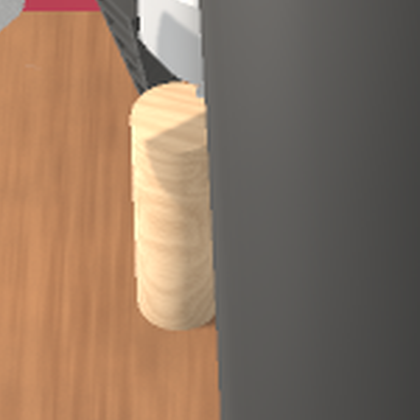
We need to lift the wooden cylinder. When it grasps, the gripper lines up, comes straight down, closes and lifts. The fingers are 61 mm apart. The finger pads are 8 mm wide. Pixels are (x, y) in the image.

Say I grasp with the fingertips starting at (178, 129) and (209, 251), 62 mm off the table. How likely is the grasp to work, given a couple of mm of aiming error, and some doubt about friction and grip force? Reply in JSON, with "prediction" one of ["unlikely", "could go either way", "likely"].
{"prediction": "likely"}
